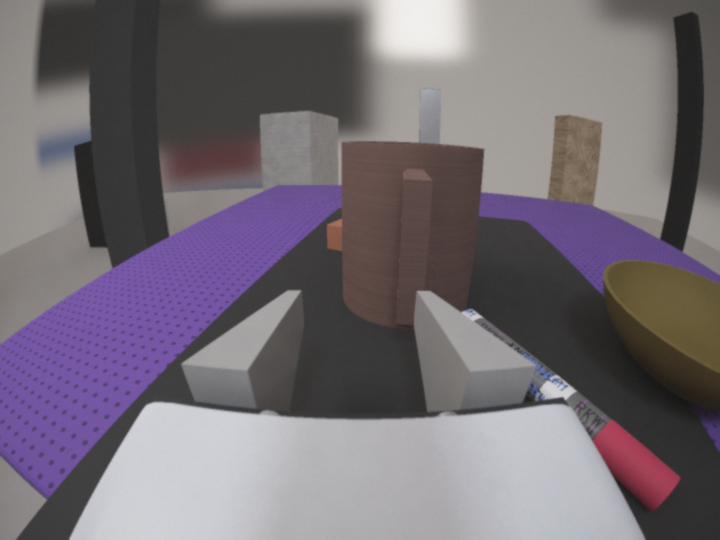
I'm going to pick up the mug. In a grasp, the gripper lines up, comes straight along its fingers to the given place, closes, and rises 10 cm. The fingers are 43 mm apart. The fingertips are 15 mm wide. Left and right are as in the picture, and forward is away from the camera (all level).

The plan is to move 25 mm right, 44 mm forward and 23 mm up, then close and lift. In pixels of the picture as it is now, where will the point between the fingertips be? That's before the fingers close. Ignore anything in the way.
[410, 219]

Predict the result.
It's held firmly, and lifts cleanly.

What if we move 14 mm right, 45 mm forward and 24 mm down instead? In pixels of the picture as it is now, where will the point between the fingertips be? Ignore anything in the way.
[385, 304]

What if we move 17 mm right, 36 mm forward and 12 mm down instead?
[392, 293]

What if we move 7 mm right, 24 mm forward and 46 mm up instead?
[376, 177]

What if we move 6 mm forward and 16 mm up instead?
[359, 261]

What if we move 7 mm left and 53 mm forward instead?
[346, 257]

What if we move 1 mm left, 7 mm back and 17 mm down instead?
[355, 354]

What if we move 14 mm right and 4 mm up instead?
[396, 298]

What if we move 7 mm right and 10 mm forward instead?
[376, 295]
